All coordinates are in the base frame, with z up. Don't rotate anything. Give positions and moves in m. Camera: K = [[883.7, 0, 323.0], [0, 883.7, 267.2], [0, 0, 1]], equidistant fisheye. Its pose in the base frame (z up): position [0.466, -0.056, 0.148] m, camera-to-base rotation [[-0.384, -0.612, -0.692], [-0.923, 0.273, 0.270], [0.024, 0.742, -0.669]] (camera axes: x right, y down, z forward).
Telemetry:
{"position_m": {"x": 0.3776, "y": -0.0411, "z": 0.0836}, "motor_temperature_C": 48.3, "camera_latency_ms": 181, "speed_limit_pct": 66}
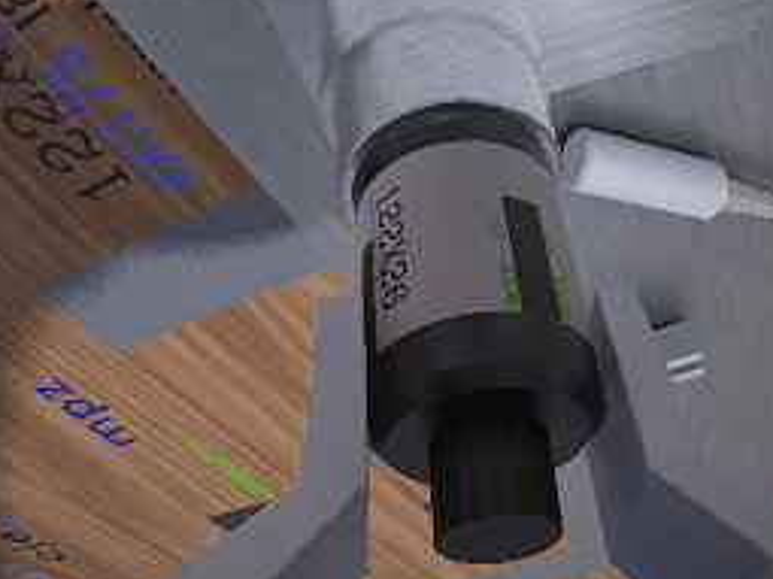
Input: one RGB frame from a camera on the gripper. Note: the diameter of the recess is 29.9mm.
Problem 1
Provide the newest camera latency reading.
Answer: 181 ms
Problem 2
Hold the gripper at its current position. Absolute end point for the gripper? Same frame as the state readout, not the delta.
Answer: {"x": 0.3776, "y": -0.0411, "z": 0.0836}
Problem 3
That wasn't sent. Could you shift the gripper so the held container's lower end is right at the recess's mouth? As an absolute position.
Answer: {"x": 0.3734, "y": -0.0400, "z": 0.0802}
